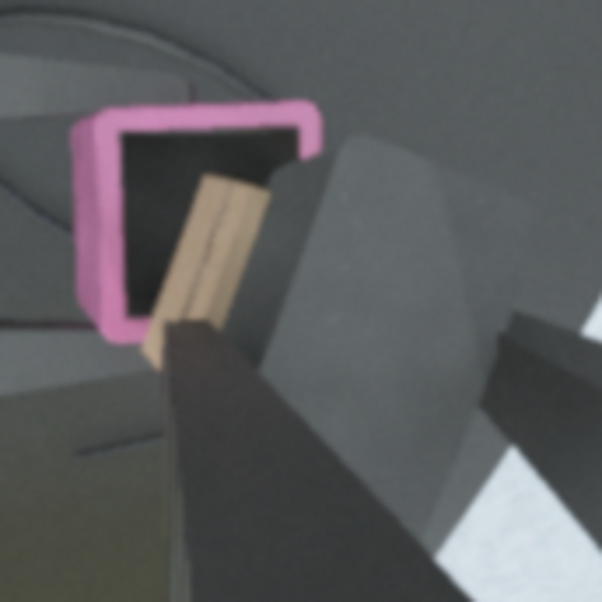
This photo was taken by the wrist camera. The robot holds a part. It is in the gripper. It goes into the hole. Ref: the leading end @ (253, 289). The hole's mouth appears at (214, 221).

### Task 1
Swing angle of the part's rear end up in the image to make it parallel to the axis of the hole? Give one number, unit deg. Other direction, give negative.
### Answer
3
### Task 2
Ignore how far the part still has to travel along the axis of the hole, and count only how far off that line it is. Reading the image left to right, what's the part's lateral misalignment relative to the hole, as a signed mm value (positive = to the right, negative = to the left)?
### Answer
+6.7 mm
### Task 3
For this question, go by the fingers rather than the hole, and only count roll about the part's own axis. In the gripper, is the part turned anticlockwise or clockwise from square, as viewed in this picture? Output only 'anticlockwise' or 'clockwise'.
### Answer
clockwise
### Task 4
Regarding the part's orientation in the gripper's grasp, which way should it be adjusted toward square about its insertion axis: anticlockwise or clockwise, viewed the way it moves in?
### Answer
Anticlockwise
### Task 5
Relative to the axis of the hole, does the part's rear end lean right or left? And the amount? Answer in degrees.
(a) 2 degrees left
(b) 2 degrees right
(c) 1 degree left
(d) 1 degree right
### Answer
b
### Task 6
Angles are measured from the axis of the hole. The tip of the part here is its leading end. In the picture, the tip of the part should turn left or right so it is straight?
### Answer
right
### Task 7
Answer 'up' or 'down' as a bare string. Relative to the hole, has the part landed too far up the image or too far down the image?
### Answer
down
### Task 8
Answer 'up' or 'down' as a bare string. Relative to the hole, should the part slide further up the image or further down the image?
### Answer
up
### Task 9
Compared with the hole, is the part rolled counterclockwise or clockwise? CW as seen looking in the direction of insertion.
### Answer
clockwise
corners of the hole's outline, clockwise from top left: (120, 133), (297, 126), (302, 306), (127, 317)
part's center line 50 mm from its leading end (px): (364, 353)
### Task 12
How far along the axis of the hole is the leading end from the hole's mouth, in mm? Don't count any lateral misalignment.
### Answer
Hard to tell from nearly end-on: probably 0 to 18 mm. A side view would help.
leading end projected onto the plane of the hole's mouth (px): (250, 288)
